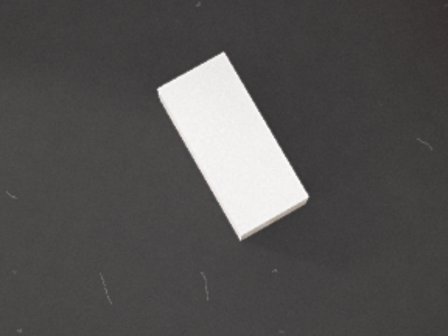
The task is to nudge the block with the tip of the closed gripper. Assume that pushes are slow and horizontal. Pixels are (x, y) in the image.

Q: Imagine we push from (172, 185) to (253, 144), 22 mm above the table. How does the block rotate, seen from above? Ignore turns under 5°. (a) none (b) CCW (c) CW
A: b
